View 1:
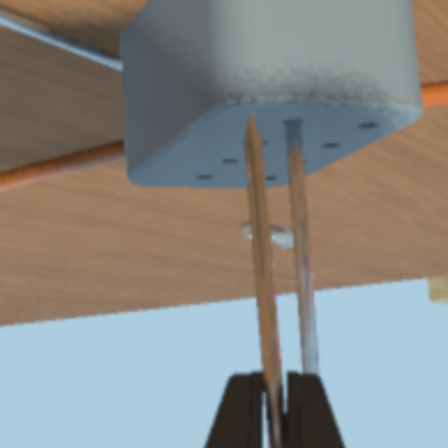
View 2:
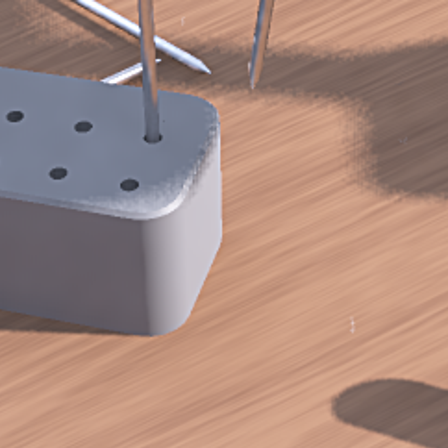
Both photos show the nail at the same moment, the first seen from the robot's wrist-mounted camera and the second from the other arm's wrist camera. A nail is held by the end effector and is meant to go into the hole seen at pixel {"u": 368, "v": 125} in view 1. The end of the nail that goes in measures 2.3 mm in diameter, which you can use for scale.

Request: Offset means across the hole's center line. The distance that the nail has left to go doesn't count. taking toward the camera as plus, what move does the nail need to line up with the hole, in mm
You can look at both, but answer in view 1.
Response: -22.5 mm
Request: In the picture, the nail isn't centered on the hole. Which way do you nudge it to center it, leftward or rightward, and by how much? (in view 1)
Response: Rightward, 15.3 mm
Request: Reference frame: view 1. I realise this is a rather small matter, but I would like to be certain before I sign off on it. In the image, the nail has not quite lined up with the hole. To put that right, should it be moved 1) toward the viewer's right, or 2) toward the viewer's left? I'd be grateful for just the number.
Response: 1
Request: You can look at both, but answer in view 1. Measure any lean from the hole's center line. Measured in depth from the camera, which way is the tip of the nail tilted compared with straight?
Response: Away from the camera
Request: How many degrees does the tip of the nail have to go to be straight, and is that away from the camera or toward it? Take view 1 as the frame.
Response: 8°, toward the camera
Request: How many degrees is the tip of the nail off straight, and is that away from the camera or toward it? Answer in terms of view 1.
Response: 8°, away from the camera
